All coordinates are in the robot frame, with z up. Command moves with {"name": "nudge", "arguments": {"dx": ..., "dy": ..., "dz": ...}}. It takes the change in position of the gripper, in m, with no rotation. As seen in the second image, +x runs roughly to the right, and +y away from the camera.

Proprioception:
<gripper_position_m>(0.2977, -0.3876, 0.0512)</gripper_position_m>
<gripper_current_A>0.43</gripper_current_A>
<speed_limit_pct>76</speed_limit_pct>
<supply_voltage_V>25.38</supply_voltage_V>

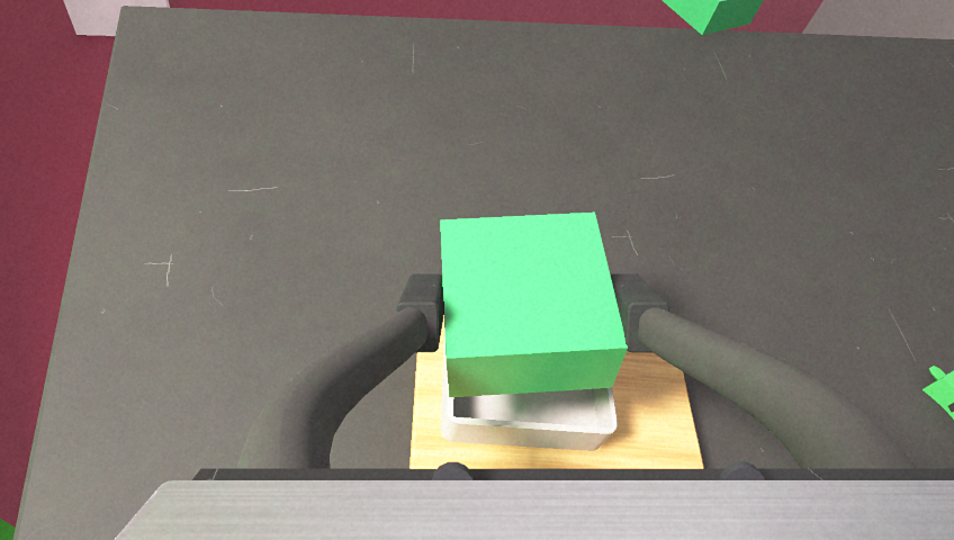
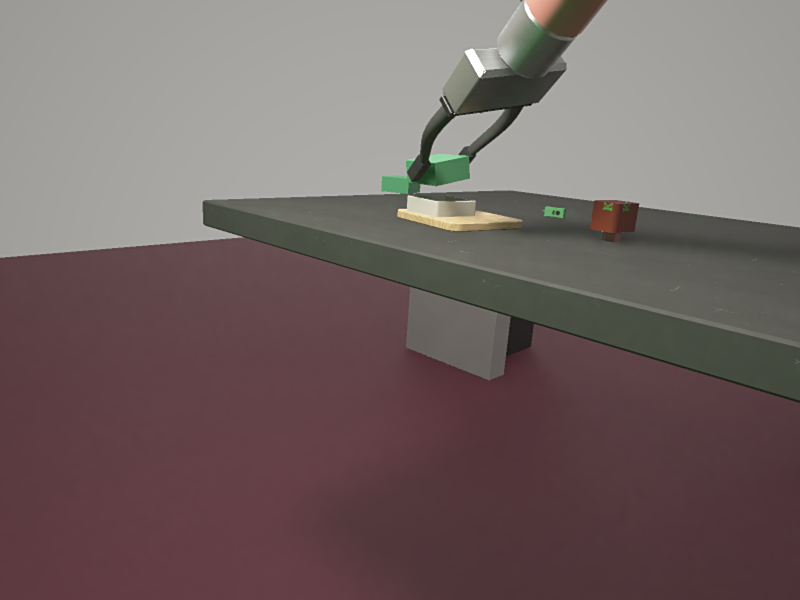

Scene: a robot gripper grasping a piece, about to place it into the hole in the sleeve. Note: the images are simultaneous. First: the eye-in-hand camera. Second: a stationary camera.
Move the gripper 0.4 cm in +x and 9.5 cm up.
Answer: {"name": "nudge", "arguments": {"dx": 0.0040, "dy": 0.0000, "dz": 0.0950}}

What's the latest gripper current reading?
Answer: 0.43 A
